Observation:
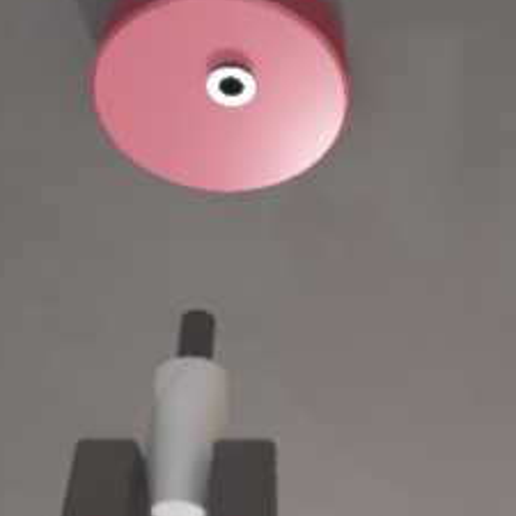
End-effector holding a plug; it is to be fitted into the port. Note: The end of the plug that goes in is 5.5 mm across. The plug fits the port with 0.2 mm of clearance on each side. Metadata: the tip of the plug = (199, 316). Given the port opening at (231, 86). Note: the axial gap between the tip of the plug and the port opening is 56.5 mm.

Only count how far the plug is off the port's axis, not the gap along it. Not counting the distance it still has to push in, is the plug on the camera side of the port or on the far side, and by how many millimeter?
On the far side, 2.1 mm.
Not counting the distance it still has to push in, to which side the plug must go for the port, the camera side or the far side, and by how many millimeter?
To the camera side, 2.1 mm.
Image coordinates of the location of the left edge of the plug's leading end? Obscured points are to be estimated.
(187, 315)
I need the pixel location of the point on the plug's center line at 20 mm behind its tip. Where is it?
(186, 432)
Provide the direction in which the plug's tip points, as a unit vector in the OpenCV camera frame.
[0.00, -0.70, 0.71]
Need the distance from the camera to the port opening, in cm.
16.9 cm
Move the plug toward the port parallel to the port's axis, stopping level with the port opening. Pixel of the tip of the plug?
(222, 93)
